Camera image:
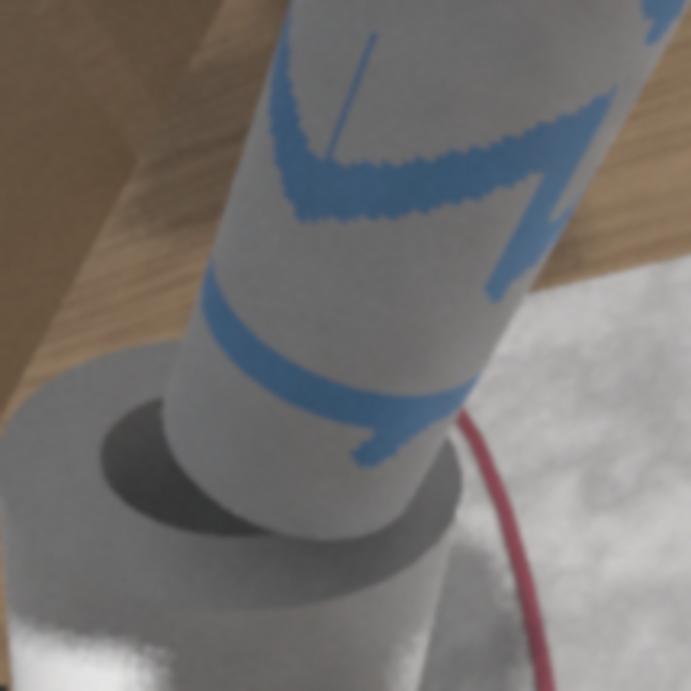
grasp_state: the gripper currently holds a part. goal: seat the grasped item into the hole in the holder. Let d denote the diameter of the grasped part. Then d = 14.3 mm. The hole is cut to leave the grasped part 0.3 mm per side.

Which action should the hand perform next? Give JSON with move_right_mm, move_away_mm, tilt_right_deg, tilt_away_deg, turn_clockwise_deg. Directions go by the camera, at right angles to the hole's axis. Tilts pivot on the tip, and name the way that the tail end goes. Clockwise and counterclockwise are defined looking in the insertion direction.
{"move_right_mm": -3.3, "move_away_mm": 3.3, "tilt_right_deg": -14, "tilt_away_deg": 7, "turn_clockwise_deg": 0}
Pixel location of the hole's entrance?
(227, 457)
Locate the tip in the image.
(289, 445)
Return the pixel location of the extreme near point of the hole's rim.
(218, 536)
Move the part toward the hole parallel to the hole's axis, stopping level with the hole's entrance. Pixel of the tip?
(283, 496)
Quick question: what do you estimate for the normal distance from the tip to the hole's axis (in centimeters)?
0.47
